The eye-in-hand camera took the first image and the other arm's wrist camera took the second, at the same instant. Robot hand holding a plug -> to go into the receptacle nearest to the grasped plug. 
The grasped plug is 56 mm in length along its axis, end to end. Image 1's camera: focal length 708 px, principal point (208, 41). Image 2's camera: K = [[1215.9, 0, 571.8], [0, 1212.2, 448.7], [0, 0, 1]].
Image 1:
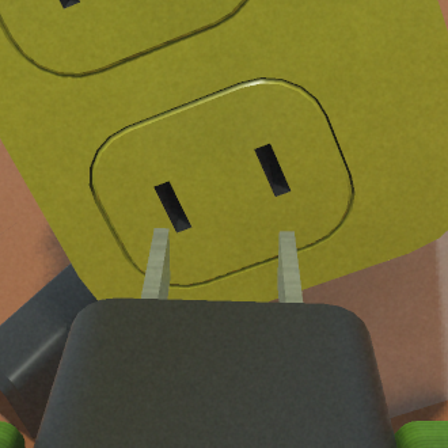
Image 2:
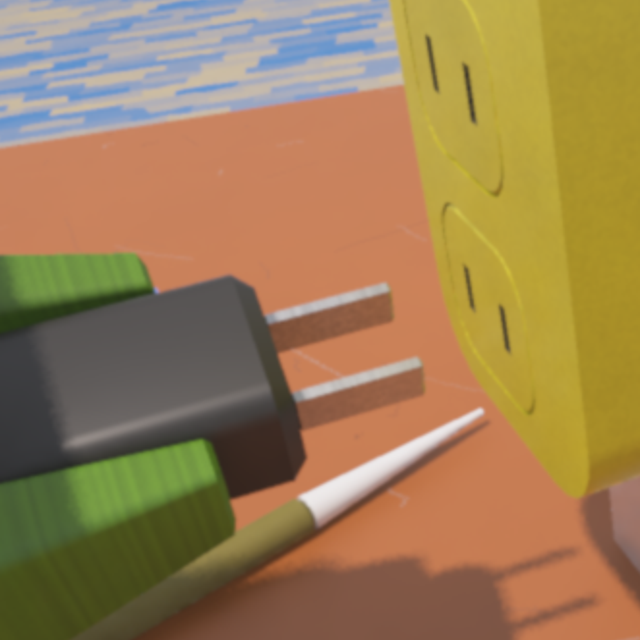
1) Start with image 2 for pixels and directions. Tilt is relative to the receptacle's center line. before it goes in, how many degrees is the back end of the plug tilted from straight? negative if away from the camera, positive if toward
-2°
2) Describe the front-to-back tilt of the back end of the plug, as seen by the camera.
Leaning away from the camera
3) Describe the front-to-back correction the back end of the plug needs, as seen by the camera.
Leaning toward the camera
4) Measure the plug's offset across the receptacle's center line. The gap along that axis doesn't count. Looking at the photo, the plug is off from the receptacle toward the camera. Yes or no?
No
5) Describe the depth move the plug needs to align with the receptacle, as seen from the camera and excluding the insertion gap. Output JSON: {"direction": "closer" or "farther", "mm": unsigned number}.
{"direction": "closer", "mm": 1.0}
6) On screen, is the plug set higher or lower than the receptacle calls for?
lower
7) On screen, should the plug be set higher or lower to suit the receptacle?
higher
